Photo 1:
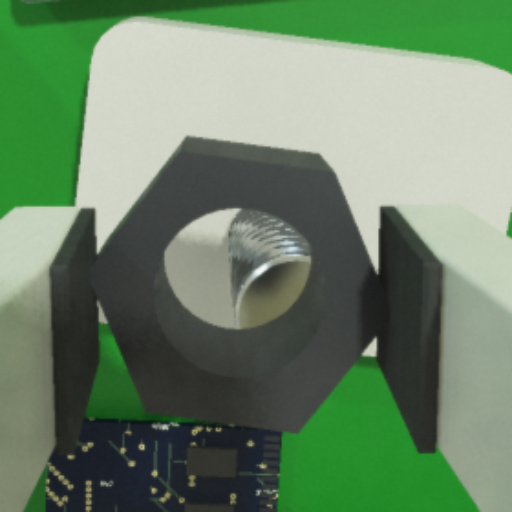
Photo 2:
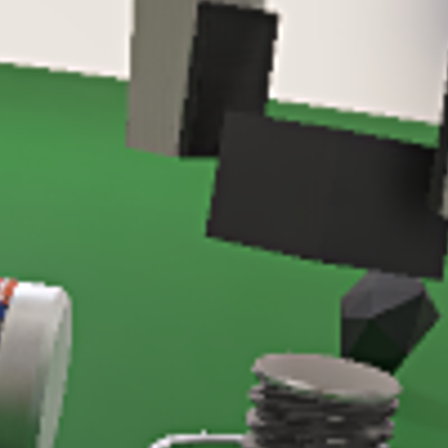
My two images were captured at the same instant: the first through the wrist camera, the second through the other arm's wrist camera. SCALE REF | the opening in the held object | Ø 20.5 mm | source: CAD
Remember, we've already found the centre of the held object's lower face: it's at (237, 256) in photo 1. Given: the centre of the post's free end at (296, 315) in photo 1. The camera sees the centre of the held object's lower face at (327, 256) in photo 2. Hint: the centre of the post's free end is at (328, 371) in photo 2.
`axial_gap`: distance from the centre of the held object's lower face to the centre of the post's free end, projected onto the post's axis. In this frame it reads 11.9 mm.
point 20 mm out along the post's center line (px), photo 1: (312, 380)
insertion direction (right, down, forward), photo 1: [0.00, -0.16, 0.99]
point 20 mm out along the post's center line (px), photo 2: (354, 217)
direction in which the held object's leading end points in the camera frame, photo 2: [-0.16, 0.98, 0.10]
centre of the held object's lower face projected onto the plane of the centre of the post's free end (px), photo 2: (313, 340)
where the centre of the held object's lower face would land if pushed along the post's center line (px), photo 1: (234, 229)
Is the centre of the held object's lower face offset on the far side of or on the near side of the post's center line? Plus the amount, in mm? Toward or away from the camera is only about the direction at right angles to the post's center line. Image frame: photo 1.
16 mm to the near side
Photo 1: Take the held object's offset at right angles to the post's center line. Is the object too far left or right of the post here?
left
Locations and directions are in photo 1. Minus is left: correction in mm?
7 mm
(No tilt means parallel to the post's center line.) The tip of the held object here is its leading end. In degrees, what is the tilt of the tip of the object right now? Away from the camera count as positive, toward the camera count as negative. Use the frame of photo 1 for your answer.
+6°
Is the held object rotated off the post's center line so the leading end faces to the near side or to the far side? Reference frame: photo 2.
near side
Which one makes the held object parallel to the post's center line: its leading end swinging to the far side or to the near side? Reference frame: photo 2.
far side
